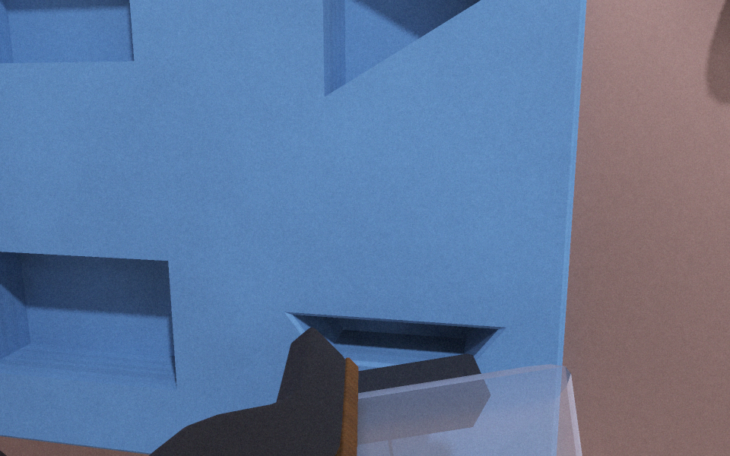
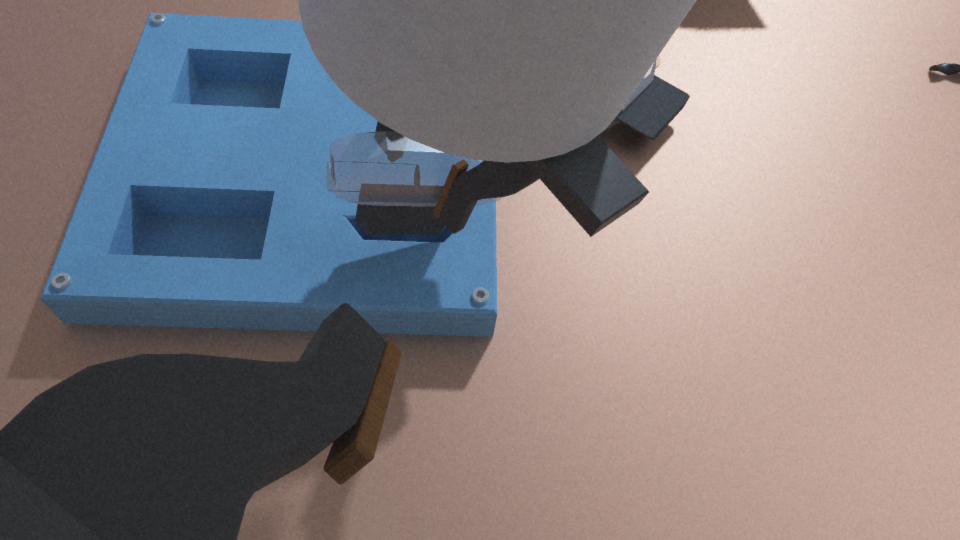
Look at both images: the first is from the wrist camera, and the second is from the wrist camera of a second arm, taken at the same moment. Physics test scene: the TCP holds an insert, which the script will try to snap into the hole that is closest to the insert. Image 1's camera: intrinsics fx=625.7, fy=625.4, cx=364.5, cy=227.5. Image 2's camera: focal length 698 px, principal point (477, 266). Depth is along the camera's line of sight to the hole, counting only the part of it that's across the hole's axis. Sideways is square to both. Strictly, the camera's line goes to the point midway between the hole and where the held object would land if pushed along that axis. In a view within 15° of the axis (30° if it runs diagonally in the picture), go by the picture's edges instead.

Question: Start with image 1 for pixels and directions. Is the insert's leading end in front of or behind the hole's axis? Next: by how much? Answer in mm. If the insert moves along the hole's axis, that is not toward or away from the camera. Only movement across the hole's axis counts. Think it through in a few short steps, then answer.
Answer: Image 1: leading end at (387, 378), hole at (391, 344)
Image 2: leading end at (403, 229), hole at (403, 229)
Let g be the gap along the axis, d the offset away from image 1's camera, and s the offset to the right in image 1
s ≈ 1.7 mm
In image 1 it looks 5.8 mm out along the axis: 0.41 g + 0.91 d - 0.02 s = 5.8
In image 2 it looks 0.1 mm out along the axis: 0.57 g - 0.74 d - 0.36 s = 0.1
Solving: g = 6.0 mm, d = 3.7 mm
=> 3.7 mm behind
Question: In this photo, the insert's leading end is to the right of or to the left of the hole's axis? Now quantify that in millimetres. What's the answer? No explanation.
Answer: 1.7 mm right
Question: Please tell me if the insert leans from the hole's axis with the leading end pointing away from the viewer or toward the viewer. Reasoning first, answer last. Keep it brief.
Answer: Leading end at (387, 378)
20 mm back along its center line: (389, 427)
If it were straight, that would be at (364, 435)
The difference has a component of 15.5 px toward the viewer
At about 5.92 px/mm, that's 15.5 / 5.92 = 2.6 mm
Its rear end leans asin(2.6 / 20) = 7° that way, so its leading end points away from the viewer
=> away
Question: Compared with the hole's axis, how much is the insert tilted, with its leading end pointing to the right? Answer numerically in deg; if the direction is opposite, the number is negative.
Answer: -9
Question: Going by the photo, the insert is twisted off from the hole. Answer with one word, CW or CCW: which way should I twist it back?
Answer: CW
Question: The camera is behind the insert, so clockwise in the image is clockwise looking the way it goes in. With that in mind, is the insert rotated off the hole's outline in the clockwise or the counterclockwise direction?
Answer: It's rotated off in the counterclockwise direction.
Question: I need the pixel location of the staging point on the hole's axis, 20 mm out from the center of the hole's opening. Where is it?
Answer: (370, 391)
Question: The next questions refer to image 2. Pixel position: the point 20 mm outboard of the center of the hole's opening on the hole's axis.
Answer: (402, 193)
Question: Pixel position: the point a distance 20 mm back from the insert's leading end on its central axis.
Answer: (414, 189)
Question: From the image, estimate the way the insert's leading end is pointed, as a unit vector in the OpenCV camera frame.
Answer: [-0.25, 0.57, 0.79]
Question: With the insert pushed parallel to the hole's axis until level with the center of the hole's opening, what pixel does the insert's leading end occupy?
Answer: (404, 239)
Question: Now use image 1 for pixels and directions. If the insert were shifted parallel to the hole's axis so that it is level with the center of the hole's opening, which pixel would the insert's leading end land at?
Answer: (392, 364)
